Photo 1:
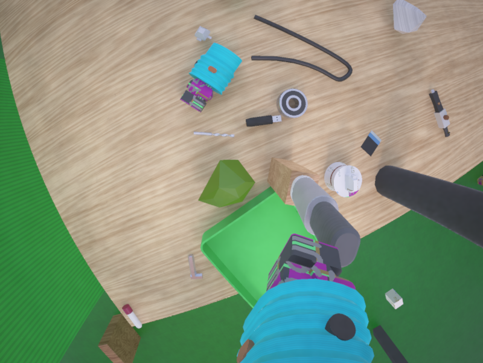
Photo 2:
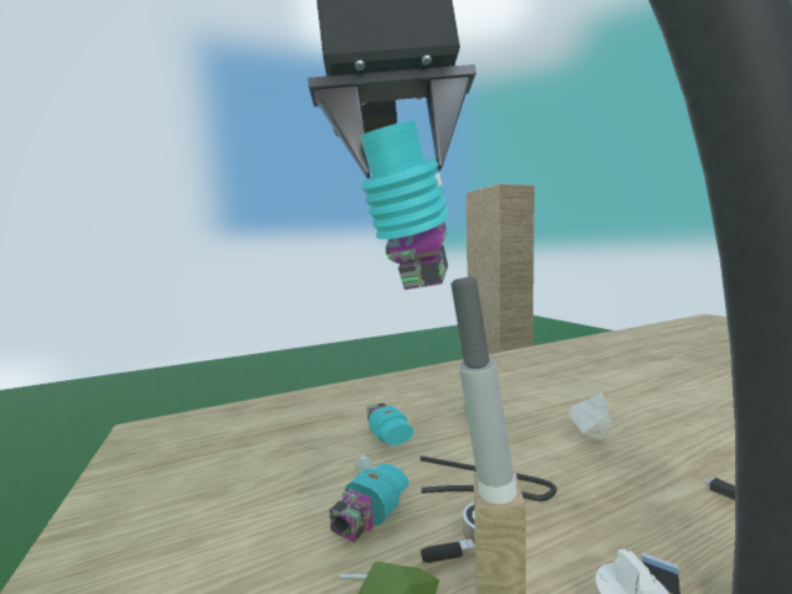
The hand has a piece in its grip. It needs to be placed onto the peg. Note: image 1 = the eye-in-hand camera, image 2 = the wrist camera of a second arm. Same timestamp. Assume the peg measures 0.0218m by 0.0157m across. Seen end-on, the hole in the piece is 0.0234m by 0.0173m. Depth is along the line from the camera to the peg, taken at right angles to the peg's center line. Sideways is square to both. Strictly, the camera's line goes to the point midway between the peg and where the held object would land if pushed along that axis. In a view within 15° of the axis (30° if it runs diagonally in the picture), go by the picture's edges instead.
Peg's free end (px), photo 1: [345, 250]
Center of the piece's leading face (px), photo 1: [302, 262]
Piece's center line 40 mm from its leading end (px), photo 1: [301, 338]
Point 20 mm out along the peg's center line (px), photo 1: [358, 269]
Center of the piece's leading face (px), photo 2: [427, 277]
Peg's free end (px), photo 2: [463, 278]
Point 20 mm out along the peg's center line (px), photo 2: [457, 246]
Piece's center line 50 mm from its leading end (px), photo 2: [405, 194]
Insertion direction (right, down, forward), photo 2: [0.18, 0.98, 0.10]
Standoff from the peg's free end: 5.0 mm
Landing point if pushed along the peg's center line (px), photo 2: [428, 285]
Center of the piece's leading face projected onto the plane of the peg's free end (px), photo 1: [300, 257]
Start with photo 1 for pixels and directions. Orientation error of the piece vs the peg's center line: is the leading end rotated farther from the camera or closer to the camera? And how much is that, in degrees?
Closer, 11°
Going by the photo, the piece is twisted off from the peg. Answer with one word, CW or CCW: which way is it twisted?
CW
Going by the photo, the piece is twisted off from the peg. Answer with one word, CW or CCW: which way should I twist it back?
CCW
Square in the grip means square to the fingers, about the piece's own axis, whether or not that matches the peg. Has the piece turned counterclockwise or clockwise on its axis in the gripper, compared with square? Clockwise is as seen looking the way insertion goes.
Clockwise
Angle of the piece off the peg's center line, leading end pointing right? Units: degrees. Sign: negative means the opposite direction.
13
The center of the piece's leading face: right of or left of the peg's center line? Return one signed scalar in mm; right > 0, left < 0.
-20.8
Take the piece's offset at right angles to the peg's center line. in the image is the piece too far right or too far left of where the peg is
too far left
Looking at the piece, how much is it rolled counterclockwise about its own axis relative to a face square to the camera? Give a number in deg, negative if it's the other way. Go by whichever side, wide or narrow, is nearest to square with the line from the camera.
-26
